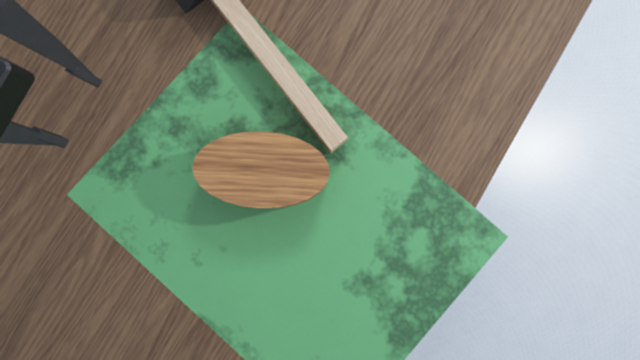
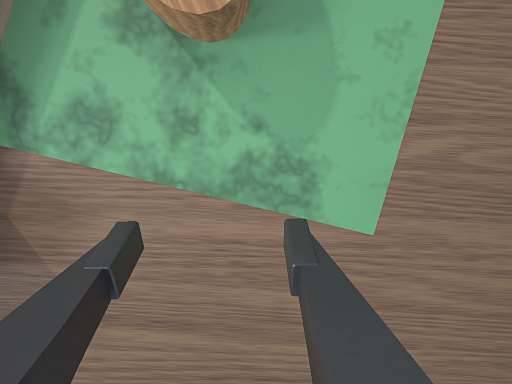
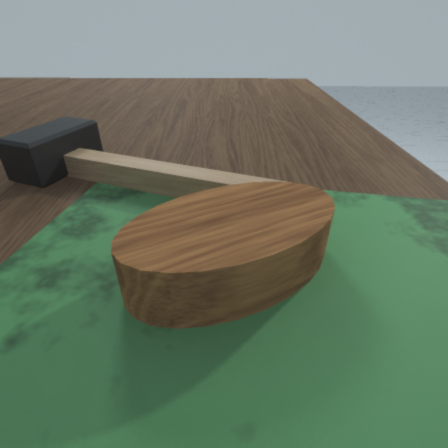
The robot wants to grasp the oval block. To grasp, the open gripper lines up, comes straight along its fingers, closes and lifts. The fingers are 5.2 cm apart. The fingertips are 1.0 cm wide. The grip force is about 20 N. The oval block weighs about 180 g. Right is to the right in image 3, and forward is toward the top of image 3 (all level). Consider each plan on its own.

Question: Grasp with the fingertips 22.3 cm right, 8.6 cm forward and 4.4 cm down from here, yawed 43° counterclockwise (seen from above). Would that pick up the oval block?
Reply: No

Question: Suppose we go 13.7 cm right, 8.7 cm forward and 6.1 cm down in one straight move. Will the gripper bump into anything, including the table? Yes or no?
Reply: Yes
